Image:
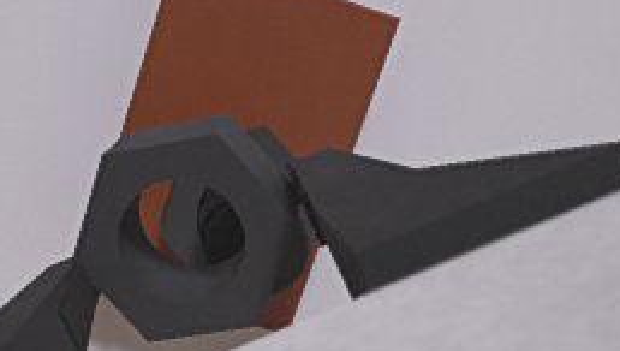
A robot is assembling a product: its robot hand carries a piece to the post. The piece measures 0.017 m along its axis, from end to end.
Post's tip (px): [256, 248]
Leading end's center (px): [196, 212]
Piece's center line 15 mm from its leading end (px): [183, 238]
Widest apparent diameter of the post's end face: 100 px
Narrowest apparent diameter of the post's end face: 96 px
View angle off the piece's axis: 18 degrees
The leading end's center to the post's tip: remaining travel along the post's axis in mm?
Hard to tell when looking along the axis: about 0 to 19 mm. A side view would settle it.
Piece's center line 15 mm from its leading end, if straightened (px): [199, 229]
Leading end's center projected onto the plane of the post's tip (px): [196, 206]
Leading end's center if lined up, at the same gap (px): [259, 254]
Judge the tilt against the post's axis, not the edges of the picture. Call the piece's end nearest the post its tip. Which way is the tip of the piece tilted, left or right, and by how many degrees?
Right, 10 degrees
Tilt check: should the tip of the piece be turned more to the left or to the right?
left
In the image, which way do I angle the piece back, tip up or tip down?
Tip down
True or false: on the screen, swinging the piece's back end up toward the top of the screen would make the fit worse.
False
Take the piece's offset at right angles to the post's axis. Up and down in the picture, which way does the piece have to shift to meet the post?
Down
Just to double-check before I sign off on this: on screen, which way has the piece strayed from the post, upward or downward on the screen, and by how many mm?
Upward, 7.7 mm
